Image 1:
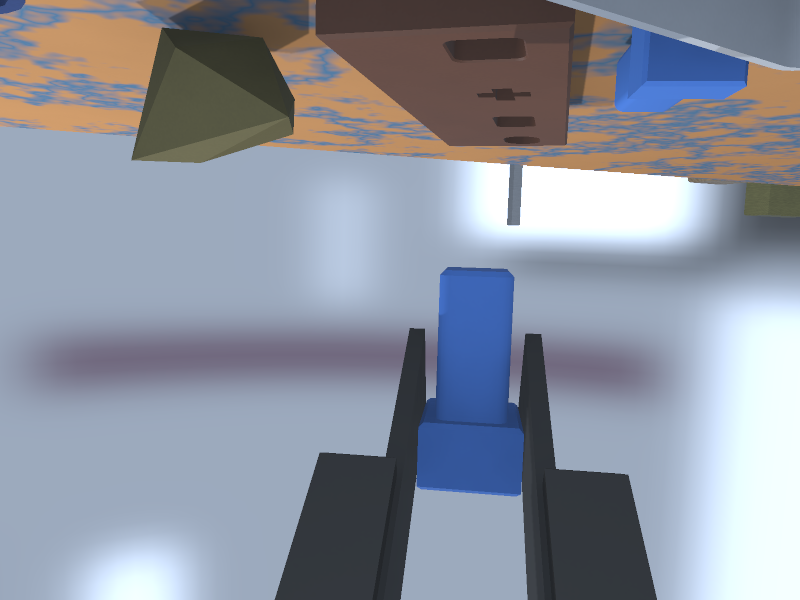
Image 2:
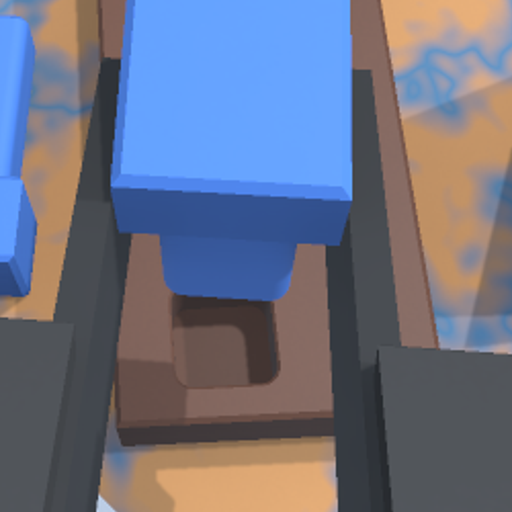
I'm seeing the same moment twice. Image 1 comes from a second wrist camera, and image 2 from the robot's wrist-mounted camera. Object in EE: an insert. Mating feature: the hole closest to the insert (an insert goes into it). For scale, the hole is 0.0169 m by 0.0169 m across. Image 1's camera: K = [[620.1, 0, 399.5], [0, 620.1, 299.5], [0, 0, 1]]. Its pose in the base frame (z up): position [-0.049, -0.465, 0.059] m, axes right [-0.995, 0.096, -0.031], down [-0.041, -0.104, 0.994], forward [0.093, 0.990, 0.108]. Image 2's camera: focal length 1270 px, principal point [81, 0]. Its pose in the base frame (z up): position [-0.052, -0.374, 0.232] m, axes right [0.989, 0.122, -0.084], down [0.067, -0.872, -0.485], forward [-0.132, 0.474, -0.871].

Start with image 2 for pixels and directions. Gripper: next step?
Twist the insert 7° counterclockwise, as seen from its rear end. Then slide it straight in.
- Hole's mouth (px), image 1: [486, 51]
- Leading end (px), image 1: [477, 269]
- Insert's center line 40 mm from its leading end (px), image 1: [470, 435]
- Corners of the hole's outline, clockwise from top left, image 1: [442, 41], [522, 37], [526, 60], [455, 62]
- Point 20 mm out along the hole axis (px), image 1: [482, 142]
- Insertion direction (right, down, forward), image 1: [0.03, -0.99, -0.11]
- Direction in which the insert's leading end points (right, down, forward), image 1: [0.03, -0.99, -0.11]
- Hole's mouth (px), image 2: [223, 333]
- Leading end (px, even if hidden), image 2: [227, 239]
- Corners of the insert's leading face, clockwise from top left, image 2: [177, 186], [282, 192], [280, 295], [171, 288]
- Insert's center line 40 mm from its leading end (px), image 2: [232, 119]
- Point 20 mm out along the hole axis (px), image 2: [225, 300]
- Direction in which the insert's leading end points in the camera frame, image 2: [0.09, 0.48, 0.87]
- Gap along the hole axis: 49.0 mm
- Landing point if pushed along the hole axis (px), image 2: [223, 333]
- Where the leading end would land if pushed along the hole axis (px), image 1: [486, 51]
